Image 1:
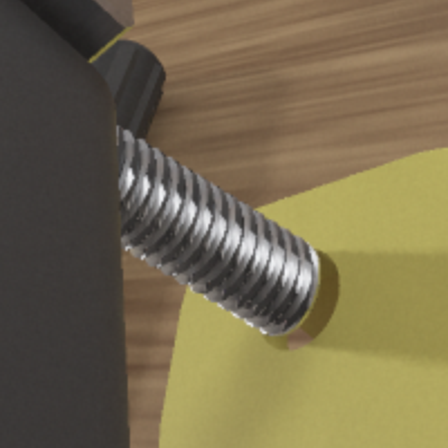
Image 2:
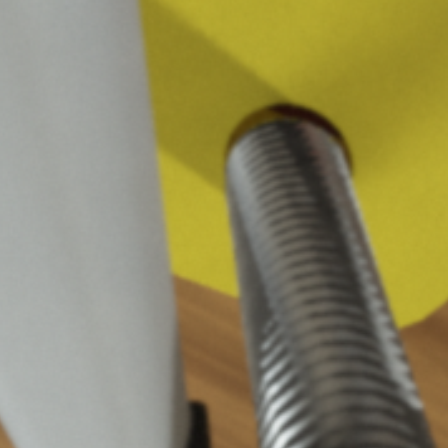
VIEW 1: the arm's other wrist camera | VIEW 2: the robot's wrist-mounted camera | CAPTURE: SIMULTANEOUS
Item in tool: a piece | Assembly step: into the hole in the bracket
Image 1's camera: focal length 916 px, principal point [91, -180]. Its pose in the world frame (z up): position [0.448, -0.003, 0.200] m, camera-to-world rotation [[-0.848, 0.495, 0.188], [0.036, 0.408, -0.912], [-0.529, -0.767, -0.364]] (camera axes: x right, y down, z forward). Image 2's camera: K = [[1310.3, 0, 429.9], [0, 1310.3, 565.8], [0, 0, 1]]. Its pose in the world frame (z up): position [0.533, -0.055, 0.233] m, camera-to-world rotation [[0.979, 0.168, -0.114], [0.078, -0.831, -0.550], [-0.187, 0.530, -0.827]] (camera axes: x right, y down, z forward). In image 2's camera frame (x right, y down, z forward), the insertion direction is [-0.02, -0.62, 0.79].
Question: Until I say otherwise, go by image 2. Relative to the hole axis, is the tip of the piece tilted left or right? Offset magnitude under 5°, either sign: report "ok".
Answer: left
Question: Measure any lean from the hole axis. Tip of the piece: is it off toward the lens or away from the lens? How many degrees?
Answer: Away from the lens, 2°
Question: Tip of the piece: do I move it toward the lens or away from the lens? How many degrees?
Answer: Toward the lens, 2°
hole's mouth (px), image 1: [297, 297]
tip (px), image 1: [289, 288]
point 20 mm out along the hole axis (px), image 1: [216, 229]
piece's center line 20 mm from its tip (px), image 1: [194, 231]
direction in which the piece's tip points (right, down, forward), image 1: [0.80, 0.56, 0.21]
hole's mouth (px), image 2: [288, 168]
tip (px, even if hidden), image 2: [285, 175]
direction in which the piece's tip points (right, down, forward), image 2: [-0.17, -0.61, 0.78]
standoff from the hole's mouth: 0.24 cm
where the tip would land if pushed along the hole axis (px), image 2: [286, 168]
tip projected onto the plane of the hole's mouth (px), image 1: [299, 296]
